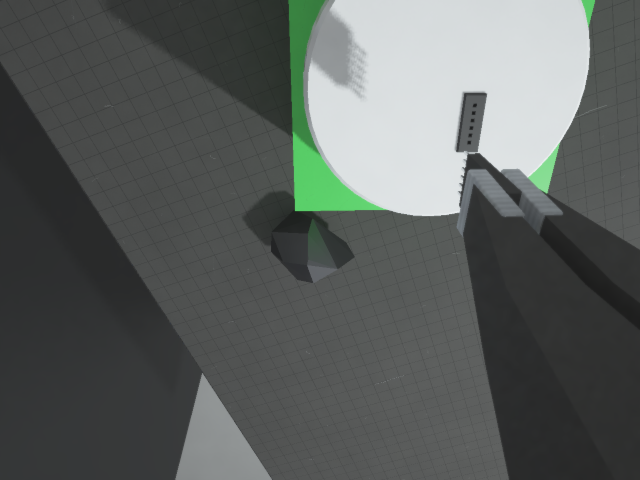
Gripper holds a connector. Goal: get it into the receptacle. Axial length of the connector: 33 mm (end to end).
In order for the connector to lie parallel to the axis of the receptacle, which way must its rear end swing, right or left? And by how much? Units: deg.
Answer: Left, 3°

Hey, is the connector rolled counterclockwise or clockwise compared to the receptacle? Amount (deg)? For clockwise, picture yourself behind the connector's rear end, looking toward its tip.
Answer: Clockwise, 1°

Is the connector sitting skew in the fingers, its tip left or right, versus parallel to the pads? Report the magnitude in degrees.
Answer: 0°

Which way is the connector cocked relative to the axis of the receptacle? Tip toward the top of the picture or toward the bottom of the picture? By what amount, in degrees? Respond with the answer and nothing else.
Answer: 0°

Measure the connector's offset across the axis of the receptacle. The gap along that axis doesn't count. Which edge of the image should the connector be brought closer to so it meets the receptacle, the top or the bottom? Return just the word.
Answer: top

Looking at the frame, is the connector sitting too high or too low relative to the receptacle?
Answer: Too low
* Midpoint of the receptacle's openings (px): (471, 124)
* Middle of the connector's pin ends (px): (461, 172)
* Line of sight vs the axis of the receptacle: 24°
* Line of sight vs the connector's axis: 29°
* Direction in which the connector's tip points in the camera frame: [-0.07, -0.49, 0.87]
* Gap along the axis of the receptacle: 26 mm
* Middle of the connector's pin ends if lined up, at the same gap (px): (498, 148)
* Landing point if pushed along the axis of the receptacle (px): (440, 145)
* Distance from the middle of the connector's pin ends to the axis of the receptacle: 12 mm
